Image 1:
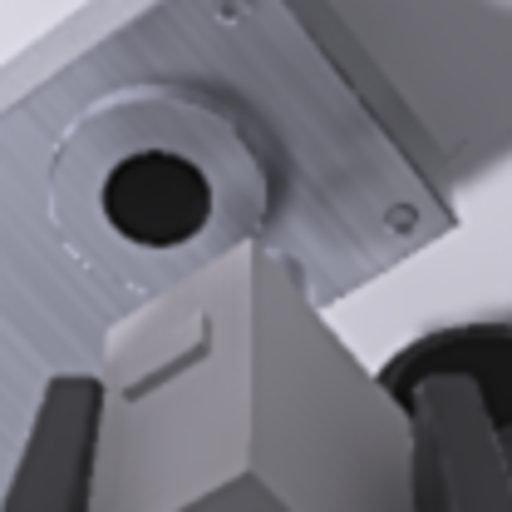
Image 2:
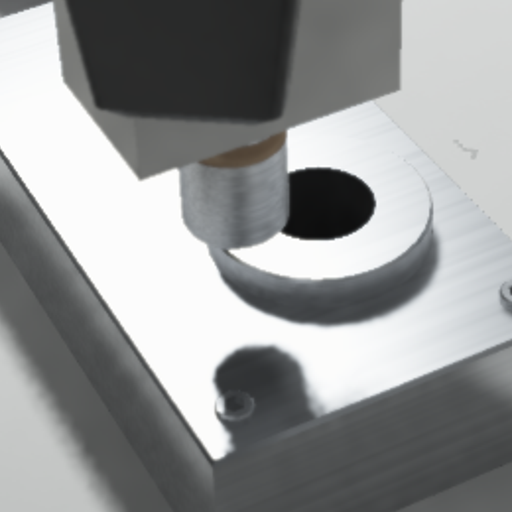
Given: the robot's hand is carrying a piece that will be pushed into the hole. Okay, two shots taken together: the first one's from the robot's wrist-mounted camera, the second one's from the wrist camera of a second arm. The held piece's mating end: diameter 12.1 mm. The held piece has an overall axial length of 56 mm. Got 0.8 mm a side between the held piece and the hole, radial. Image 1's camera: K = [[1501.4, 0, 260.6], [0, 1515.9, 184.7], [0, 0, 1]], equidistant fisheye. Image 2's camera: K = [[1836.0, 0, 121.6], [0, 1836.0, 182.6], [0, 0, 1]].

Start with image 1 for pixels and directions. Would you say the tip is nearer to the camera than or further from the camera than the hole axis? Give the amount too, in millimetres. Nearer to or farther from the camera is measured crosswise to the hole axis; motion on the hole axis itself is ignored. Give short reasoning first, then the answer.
Image 1: tip at (261, 287), hole at (156, 199)
Image 2: tip at (235, 215), hole at (317, 203)
Let g be the gap along the axis, d the offset away from image 1's camera, and s the offset to the right in image 1
s ≈ 13.4 mm
In image 1 it looks 8.9 mm out along the axis: 0.49 g + 0.87 d - 0.06 s = 8.9
In image 2 it looks -1.3 mm out along the axis: 0.76 g + 0.13 d - 0.63 s = -1.3
Solving: g = 8.3 mm, d = 6.5 mm
Answer: 6.5 mm further
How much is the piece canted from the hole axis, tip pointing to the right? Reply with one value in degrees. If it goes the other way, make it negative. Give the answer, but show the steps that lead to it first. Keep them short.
Tip at (261, 287)
30 mm back along its center line: (261, 444)
If it were straight, that would be at (261, 444)
The difference has a component of 0.0 px to the left
At about 9.61 px/mm, that's 0.0 / 9.61 = 0.0 mm
Its back end leans asin(0.0 / 30) = 0° that way
Answer: 0
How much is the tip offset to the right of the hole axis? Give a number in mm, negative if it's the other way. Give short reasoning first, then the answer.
Tip at (261, 287), hole at (156, 199)
Gap along the axis ≈ 8.3 mm
Pushed straight in, it lands at (261, 251)
Its miss has a component of 107.8 px to the right
Scale that way ≈ 8.05 px/mm
Offset = 107.8 / 8.05 = 13.4 mm
Answer: 13.4
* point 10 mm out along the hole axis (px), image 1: (151, 241)
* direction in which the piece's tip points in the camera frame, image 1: [0.00, -0.48, 0.88]
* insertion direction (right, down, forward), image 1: [0.00, -0.48, 0.88]
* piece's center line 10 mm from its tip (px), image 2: (231, 145)
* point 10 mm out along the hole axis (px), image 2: (316, 136)
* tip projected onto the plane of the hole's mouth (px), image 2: (238, 271)
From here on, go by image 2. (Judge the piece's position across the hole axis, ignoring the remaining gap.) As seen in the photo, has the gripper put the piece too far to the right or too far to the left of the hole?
It has put it too far to the left.
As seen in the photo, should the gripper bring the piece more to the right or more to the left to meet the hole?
It should bring it more to the right.
